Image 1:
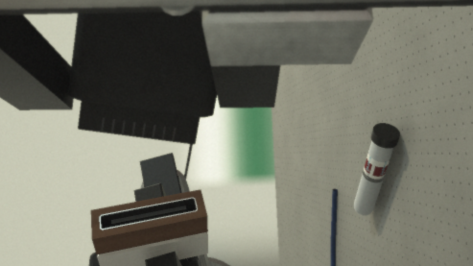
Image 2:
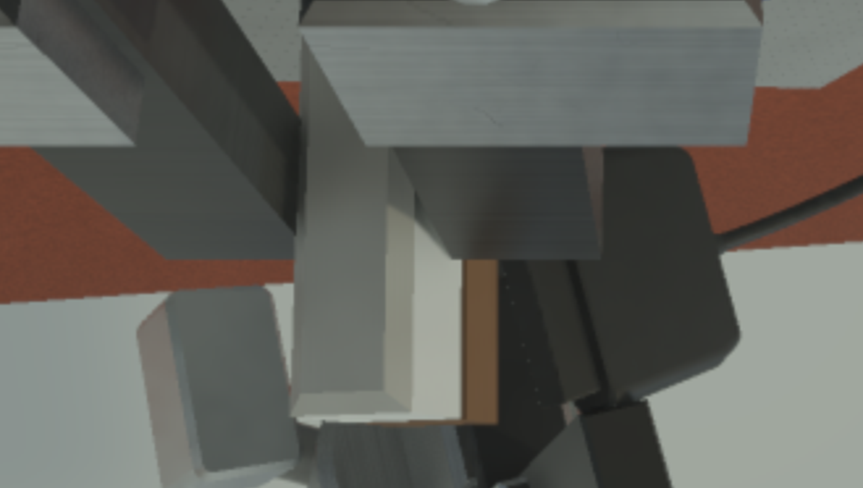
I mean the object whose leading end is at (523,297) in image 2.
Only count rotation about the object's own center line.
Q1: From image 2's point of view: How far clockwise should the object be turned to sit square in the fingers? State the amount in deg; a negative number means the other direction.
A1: -10
